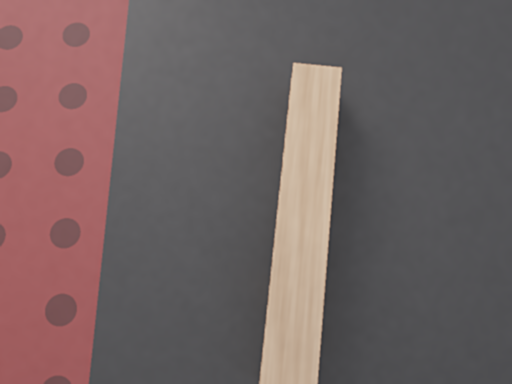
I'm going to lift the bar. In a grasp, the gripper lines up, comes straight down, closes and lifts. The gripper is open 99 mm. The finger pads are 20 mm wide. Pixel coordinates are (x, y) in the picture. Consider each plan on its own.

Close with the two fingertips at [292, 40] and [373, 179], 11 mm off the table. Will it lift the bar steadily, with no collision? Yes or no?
No

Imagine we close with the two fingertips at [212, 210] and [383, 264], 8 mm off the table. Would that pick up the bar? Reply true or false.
true
